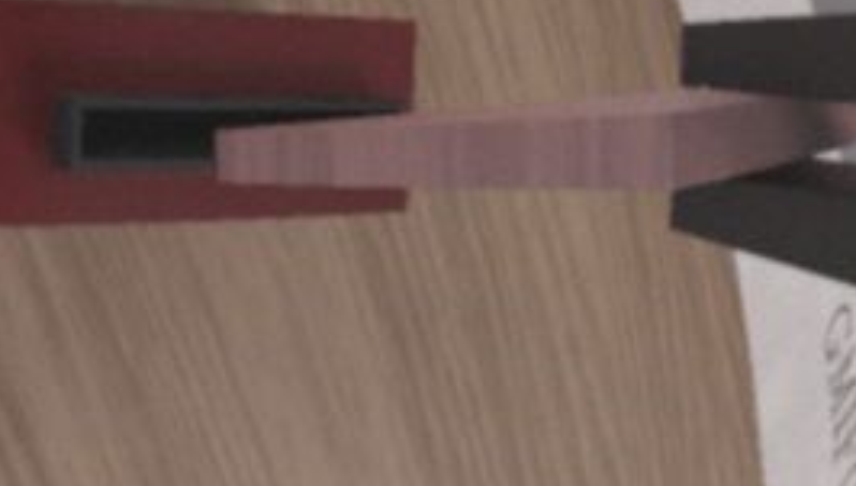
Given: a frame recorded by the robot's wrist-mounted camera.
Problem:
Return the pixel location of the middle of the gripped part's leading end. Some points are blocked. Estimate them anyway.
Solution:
(379, 140)

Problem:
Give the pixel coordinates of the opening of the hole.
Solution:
(254, 134)

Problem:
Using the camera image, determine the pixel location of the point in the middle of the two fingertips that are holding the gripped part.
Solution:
(723, 119)

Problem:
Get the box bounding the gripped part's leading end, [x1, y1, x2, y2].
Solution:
[216, 103, 512, 182]

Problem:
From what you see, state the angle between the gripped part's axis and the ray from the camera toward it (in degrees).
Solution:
43°

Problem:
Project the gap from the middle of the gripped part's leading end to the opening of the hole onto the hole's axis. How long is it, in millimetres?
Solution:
12 mm

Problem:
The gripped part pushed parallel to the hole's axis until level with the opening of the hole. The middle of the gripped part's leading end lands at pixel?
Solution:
(321, 135)

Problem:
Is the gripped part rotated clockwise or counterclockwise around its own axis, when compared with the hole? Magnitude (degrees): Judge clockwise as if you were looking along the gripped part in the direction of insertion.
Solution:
Counterclockwise, 4°

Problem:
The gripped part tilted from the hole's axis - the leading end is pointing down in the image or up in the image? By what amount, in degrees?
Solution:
Down, 4°

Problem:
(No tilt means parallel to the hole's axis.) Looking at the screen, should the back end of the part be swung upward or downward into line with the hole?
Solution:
downward

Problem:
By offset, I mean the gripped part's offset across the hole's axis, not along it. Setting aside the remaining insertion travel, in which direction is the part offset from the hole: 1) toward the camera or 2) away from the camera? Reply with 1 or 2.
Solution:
2

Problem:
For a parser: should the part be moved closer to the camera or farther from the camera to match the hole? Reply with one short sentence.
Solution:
It should be moved closer to the camera.
